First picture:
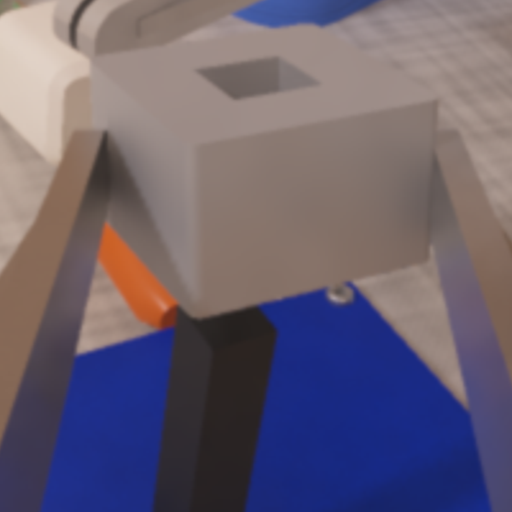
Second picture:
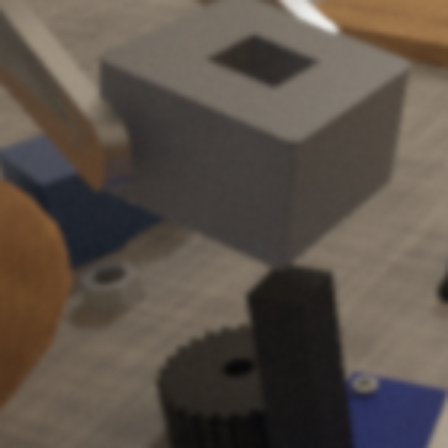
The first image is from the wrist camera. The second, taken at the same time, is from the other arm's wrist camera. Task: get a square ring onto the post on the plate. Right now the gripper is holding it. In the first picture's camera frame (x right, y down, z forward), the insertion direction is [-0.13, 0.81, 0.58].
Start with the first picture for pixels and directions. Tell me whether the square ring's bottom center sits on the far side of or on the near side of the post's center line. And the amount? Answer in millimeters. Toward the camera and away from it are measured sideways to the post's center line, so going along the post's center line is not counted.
3.3 mm to the near side

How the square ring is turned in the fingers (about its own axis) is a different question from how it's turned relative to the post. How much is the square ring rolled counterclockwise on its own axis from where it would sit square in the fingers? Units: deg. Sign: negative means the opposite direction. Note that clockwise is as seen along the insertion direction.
+26.5

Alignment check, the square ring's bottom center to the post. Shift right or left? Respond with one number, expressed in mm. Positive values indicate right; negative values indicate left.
-2.2

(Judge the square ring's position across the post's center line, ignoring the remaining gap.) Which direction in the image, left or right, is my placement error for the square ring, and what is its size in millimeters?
Right, 2.2 mm

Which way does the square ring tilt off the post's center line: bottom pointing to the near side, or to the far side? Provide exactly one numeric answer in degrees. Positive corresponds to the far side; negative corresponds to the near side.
-10.9

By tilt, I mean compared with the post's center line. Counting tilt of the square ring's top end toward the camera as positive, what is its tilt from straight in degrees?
-10.9°

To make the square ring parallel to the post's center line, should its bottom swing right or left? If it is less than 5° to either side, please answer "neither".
Left

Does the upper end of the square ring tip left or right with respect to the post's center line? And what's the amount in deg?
8.3° left

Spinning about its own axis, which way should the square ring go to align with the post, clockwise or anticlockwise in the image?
It should go anticlockwise.
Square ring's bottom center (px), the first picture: [258, 235]
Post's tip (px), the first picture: [227, 316]
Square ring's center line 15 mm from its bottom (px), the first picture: [257, 119]
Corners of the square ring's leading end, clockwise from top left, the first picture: [94, 211], [309, 167], [434, 262], [192, 322]
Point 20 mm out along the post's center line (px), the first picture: [246, 193]
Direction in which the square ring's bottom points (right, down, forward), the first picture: [0.00, 0.91, 0.41]
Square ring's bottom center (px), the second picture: [252, 183]
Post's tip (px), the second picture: [289, 282]
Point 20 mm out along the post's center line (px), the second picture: [272, 165]
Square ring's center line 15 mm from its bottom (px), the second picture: [260, 93]
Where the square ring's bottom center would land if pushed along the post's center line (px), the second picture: [267, 278]
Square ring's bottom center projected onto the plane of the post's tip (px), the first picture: [241, 336]

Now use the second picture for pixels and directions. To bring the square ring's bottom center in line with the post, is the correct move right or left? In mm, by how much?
3.2 mm right

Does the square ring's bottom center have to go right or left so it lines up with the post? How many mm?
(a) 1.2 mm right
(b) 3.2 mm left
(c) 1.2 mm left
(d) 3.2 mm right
d
